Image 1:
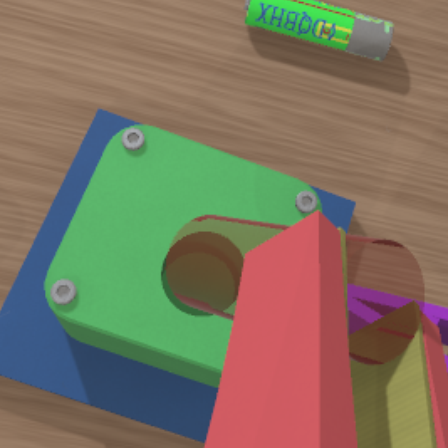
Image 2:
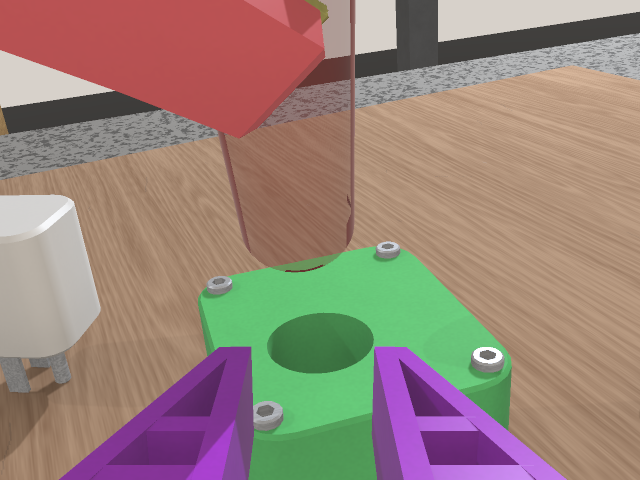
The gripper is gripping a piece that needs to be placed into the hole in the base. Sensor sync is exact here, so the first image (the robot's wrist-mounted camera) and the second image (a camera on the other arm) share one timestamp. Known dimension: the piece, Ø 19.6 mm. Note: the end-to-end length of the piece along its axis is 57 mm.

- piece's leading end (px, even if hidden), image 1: (205, 260)
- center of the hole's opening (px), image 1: (204, 273)
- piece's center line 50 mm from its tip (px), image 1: (351, 294)
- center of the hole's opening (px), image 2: (320, 341)
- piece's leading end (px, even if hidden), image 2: (297, 227)
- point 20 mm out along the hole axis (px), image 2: (311, 246)
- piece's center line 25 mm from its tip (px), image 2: (286, 128)
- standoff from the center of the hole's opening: 23.7 mm
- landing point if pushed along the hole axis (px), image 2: (309, 341)
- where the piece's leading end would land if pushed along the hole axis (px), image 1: (198, 279)
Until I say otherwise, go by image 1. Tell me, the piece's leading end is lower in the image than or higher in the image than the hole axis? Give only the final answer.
lower
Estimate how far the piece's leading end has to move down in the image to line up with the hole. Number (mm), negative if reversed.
-1.6
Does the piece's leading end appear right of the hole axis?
no
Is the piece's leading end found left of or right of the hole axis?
left
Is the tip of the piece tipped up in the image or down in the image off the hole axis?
up
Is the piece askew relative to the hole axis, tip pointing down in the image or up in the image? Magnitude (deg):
up, 15°
